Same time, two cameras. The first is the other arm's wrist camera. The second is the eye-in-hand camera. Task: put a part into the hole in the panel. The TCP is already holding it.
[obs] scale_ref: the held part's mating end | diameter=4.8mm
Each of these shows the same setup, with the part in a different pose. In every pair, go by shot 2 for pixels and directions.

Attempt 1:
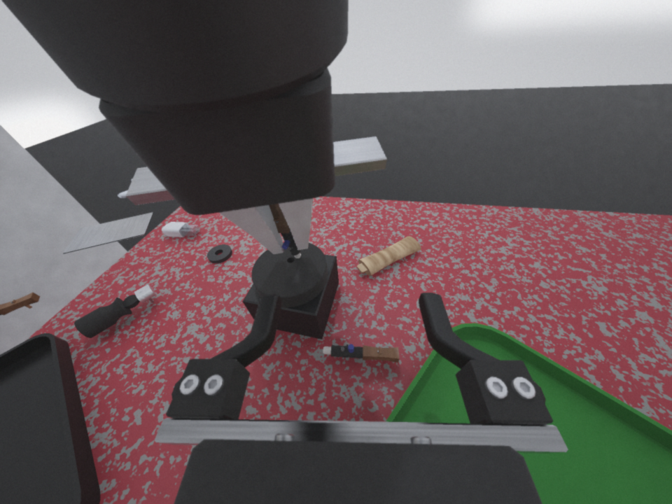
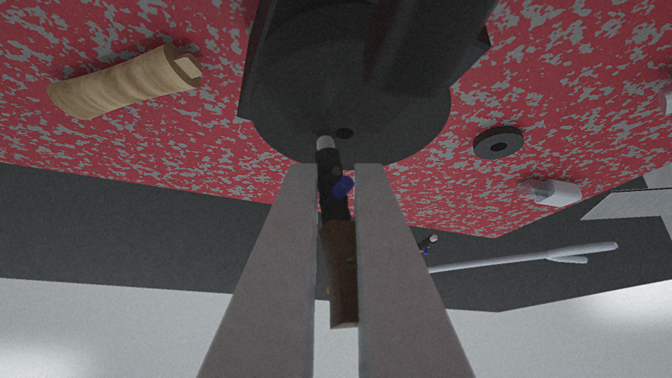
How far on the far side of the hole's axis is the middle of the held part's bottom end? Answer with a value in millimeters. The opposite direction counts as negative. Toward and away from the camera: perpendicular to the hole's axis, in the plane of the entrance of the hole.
1.6
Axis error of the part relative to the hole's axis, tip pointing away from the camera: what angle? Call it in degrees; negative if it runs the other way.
2

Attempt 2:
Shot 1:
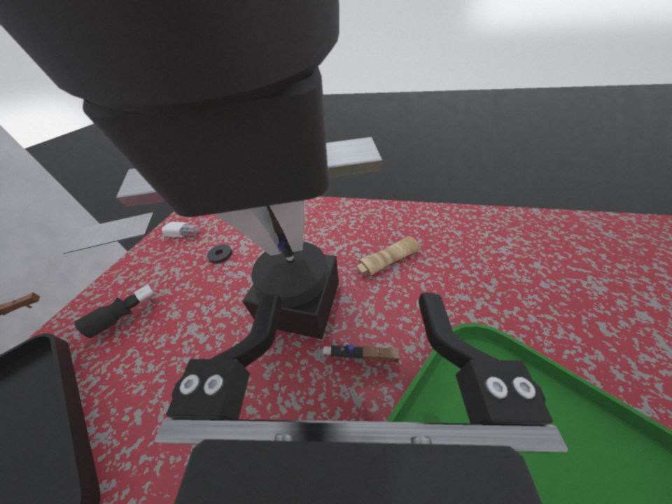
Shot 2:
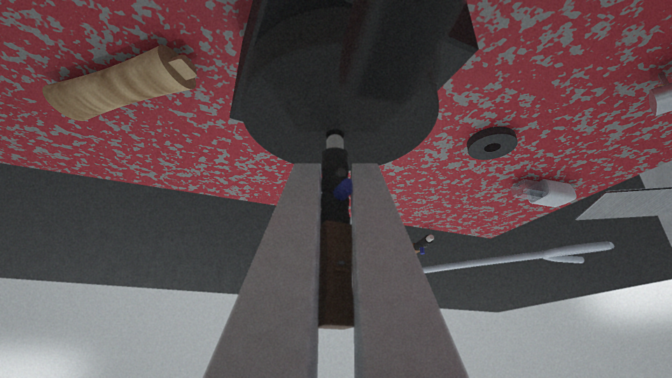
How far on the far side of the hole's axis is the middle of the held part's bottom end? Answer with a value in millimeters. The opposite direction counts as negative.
0.0
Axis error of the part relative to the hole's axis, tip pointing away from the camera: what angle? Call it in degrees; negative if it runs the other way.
0
